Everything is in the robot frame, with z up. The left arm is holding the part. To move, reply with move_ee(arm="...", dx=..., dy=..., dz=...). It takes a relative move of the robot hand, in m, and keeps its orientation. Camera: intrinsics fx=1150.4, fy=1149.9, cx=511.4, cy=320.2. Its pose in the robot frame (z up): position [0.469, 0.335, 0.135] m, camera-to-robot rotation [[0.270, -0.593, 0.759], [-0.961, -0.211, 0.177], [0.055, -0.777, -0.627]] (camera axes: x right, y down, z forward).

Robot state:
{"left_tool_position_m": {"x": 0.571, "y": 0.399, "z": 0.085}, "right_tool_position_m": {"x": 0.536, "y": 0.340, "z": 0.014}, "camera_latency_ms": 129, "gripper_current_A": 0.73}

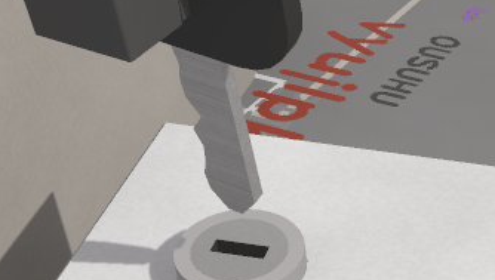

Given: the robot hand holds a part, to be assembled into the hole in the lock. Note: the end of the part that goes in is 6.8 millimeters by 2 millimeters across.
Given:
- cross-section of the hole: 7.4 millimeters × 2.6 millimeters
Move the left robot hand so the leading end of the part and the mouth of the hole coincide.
move_ee(arm="left", dx=0.001, dy=0.001, dz=-0.007)
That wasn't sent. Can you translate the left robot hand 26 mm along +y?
move_ee(arm="left", dx=0.000, dy=0.026, dz=0.000)
